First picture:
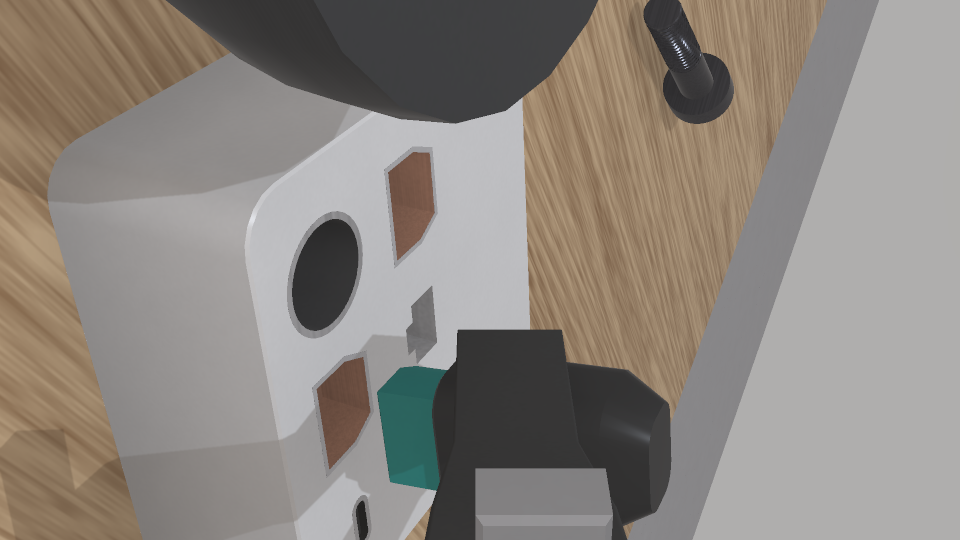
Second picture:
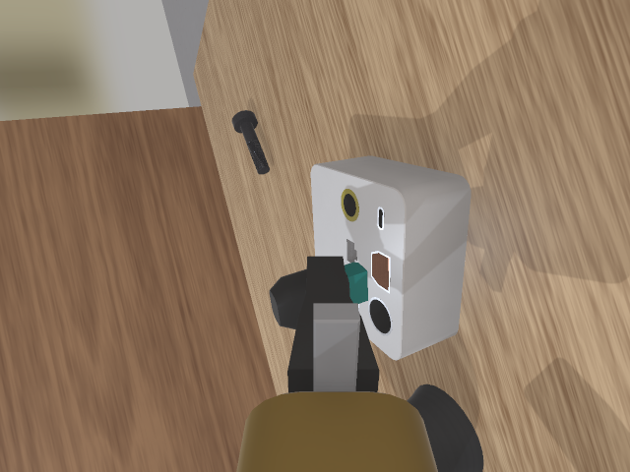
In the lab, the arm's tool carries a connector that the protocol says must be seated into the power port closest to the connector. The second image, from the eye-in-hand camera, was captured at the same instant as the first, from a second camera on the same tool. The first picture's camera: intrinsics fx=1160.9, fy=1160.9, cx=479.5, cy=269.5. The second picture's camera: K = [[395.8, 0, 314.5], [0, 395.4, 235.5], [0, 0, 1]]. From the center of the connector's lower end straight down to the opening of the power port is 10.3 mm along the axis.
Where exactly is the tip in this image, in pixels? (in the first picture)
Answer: [401, 416]

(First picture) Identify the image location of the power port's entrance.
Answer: [345, 407]

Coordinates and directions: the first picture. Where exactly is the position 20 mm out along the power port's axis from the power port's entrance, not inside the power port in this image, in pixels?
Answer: [457, 442]

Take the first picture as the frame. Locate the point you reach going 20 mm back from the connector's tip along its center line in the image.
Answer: [524, 435]

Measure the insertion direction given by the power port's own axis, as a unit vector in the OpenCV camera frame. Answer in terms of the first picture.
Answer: [-0.88, -0.21, 0.42]

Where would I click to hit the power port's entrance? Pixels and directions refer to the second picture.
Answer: [380, 269]

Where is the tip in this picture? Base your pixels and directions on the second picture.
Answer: [361, 278]

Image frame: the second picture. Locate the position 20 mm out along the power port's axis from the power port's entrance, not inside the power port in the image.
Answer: [342, 281]

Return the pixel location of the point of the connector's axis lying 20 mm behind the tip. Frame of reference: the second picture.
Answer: [319, 292]

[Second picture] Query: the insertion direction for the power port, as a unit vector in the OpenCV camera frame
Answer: [0.88, -0.21, 0.42]

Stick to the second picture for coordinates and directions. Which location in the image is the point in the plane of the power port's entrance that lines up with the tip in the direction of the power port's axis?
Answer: [380, 272]

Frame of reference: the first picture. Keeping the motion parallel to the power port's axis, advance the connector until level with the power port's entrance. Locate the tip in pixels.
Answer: [344, 398]

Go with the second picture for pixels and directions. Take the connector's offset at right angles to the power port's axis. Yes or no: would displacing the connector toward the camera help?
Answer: Yes

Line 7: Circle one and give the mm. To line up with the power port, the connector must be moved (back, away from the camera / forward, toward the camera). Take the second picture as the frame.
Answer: Forward, toward the camera, 1 mm

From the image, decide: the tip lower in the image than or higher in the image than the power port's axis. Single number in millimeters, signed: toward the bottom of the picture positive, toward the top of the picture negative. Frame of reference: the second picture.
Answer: +1

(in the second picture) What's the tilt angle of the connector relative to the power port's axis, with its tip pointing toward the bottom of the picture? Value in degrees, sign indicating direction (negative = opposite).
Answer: -1

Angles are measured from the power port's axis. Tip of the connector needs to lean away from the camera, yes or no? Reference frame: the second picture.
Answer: Yes

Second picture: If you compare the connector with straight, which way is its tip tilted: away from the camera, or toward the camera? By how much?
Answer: Toward the camera, 7 degrees

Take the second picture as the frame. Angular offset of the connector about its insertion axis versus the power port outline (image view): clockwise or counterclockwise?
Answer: clockwise

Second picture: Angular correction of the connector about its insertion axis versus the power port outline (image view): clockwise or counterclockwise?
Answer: counterclockwise

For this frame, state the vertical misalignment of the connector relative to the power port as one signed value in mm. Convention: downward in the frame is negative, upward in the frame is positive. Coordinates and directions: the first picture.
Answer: +1 mm
